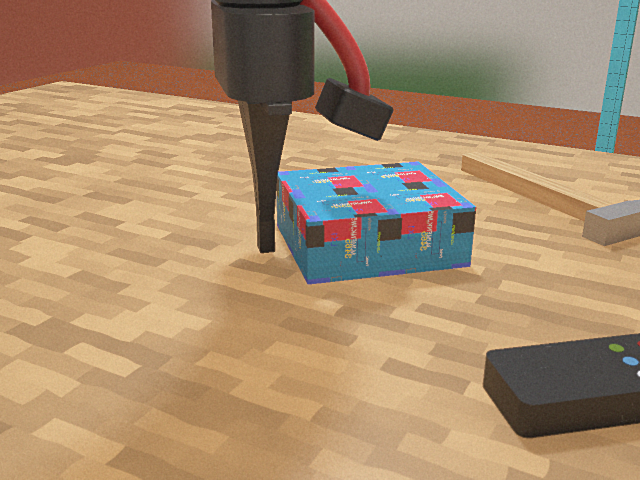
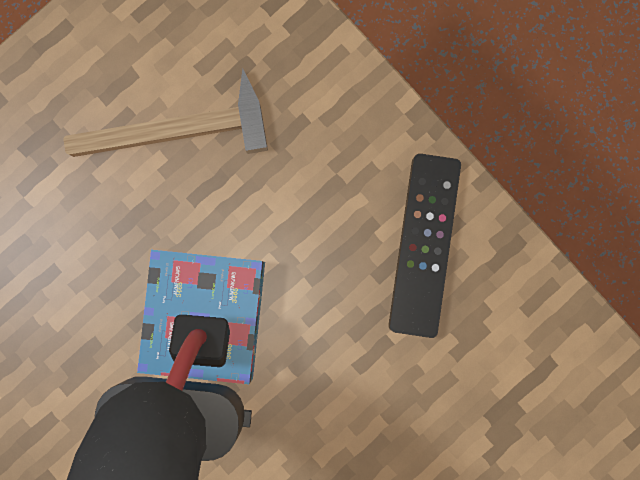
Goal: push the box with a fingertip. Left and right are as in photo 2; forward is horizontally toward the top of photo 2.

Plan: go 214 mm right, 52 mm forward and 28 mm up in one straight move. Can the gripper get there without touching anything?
No.
